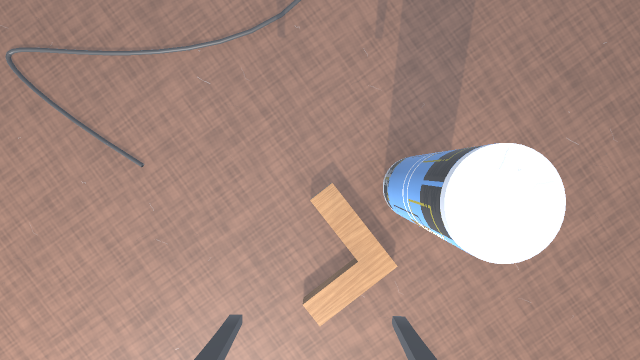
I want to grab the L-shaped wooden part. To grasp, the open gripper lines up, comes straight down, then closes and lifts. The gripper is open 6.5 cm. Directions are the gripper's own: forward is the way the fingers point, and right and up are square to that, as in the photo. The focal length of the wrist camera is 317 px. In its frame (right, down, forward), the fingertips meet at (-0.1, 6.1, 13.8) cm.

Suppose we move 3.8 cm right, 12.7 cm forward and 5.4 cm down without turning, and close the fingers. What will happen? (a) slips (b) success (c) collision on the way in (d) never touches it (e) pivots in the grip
c

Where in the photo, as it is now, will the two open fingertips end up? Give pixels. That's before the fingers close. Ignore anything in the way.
(324, 311) and (401, 312)
